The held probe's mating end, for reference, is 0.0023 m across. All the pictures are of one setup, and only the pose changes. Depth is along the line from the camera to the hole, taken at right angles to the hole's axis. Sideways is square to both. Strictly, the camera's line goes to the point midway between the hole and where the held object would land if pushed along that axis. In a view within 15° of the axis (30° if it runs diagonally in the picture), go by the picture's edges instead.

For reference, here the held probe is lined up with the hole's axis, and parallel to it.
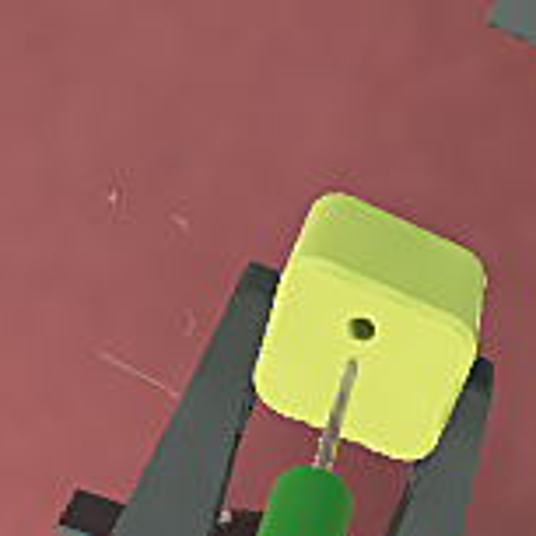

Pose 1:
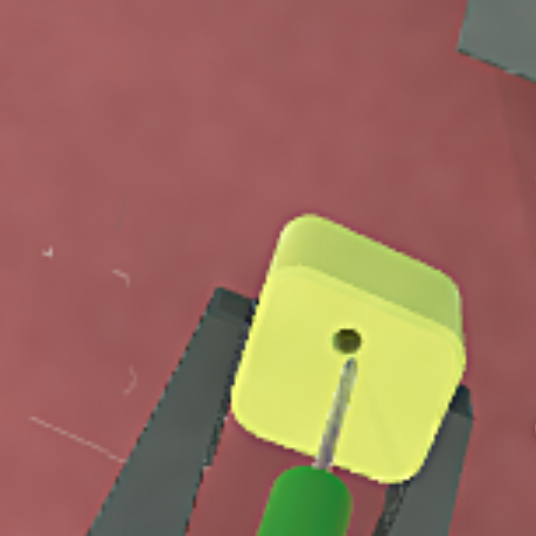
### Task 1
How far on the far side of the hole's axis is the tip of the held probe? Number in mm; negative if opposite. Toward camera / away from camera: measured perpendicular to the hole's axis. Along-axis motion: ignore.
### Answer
1.5

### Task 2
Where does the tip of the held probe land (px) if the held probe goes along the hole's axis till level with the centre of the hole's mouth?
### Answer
[354, 353]

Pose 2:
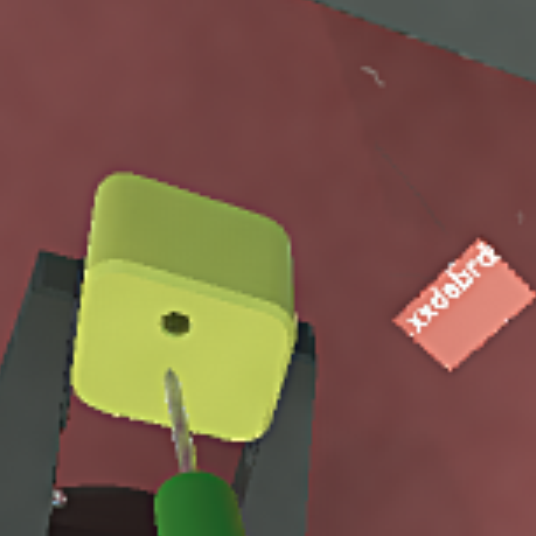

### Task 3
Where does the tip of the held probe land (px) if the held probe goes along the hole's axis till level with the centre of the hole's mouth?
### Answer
[171, 325]

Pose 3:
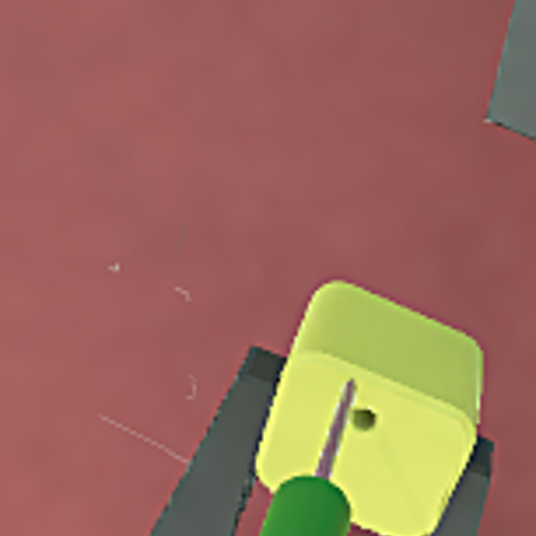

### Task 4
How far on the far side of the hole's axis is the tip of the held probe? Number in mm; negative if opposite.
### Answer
-6.5

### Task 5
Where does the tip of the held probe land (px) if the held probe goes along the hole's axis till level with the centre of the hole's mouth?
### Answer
[353, 378]

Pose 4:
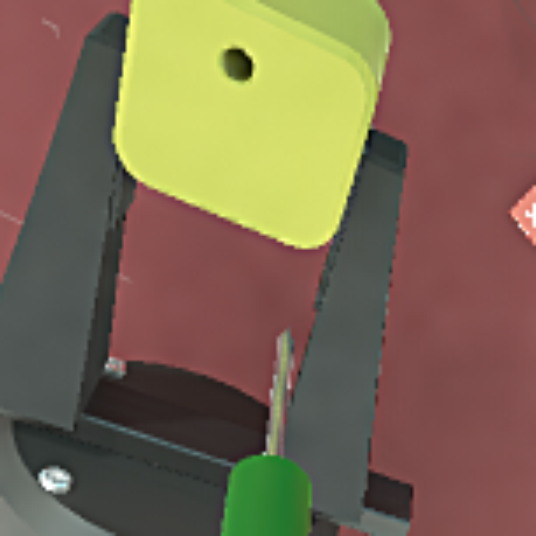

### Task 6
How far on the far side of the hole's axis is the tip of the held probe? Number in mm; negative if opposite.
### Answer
25.7

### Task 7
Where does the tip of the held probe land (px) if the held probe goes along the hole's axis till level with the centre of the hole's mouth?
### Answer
[296, 297]

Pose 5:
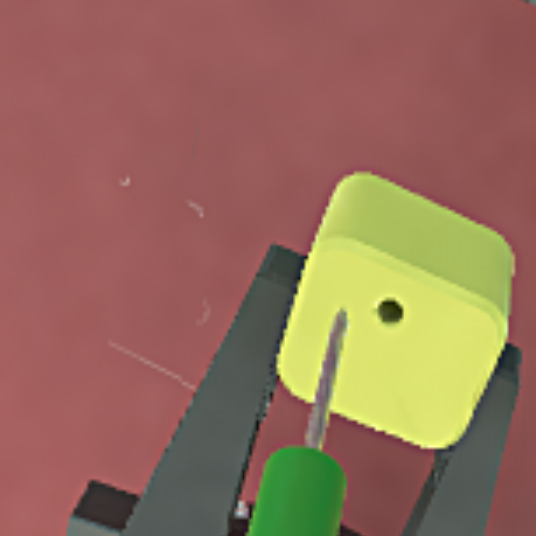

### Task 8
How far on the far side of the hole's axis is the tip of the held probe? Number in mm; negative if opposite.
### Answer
-1.6

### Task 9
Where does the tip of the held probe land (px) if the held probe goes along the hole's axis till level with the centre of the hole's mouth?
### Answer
[350, 287]

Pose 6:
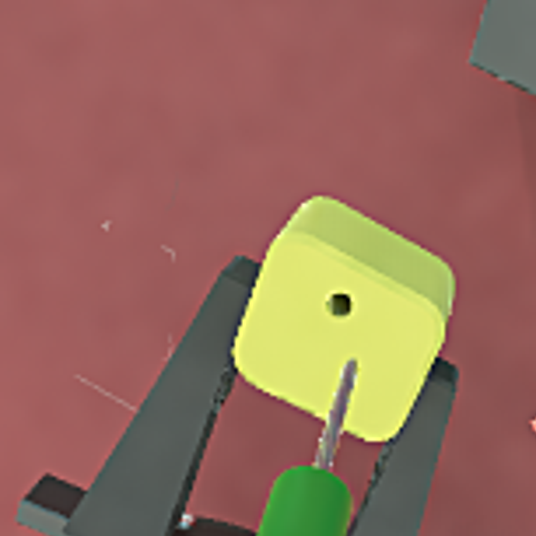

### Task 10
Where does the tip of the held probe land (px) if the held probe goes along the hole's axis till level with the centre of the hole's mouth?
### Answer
[374, 308]
